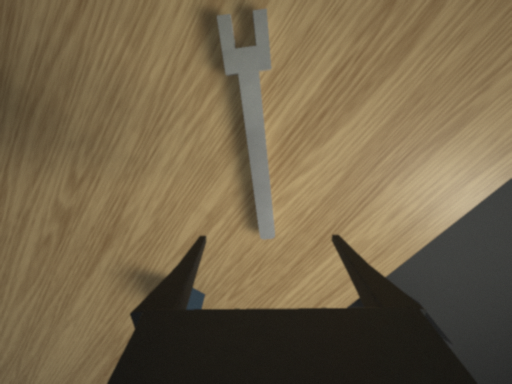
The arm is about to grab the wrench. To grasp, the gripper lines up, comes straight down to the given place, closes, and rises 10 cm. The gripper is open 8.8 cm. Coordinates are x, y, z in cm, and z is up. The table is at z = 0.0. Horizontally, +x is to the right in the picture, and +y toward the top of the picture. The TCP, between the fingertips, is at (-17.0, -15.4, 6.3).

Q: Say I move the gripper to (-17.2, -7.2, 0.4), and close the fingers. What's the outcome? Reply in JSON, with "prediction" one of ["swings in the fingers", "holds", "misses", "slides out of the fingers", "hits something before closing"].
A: {"prediction": "holds"}

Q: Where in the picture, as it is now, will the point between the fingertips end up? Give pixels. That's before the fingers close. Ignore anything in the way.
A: (264, 108)
